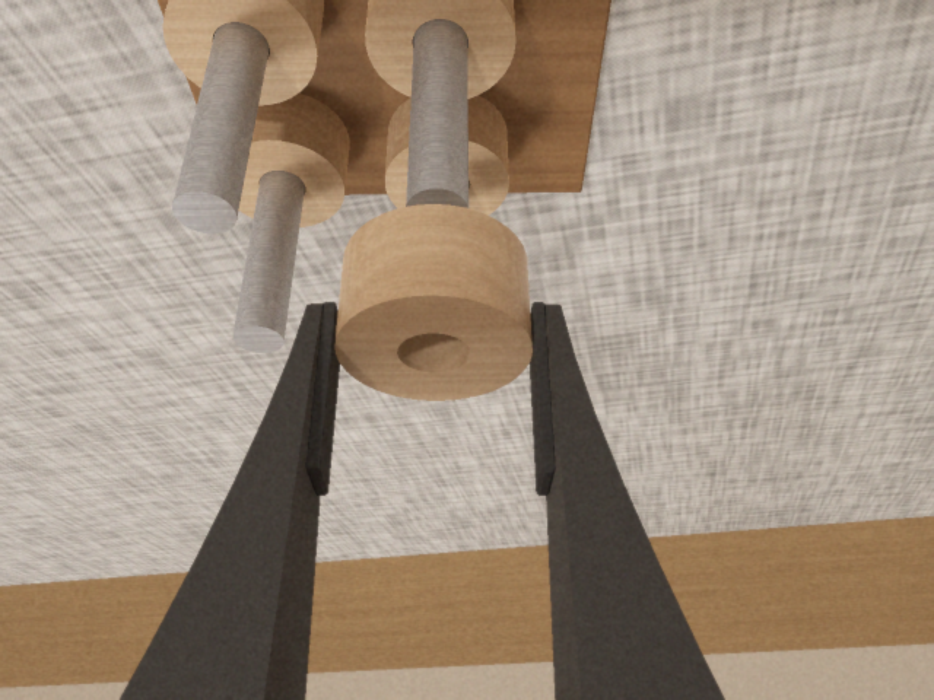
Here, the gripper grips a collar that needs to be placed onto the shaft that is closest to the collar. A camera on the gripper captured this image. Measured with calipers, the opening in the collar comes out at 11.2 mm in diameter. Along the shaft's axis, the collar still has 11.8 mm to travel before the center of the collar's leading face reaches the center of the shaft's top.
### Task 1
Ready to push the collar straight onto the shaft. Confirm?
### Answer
Yes. It's lined up and straight, so push it straight on.

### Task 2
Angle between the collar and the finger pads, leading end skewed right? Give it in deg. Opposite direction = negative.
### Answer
-0.1

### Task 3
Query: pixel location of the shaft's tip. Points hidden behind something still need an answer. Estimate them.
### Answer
(437, 210)

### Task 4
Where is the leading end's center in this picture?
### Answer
(435, 265)

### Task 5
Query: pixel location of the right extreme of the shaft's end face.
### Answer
(468, 211)

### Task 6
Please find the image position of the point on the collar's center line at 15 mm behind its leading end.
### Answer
(434, 342)

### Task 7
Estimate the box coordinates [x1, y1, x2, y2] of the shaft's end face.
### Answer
[405, 188, 468, 231]

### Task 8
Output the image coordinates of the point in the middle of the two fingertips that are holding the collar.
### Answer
(434, 317)

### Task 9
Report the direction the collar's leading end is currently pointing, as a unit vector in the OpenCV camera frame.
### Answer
[0.00, -0.85, 0.53]

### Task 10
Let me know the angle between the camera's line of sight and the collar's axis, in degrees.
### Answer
51.7 deg

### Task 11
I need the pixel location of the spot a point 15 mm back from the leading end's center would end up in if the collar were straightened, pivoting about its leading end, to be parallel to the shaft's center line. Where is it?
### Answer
(434, 343)

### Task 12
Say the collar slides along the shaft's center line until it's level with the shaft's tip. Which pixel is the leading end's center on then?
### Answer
(436, 211)
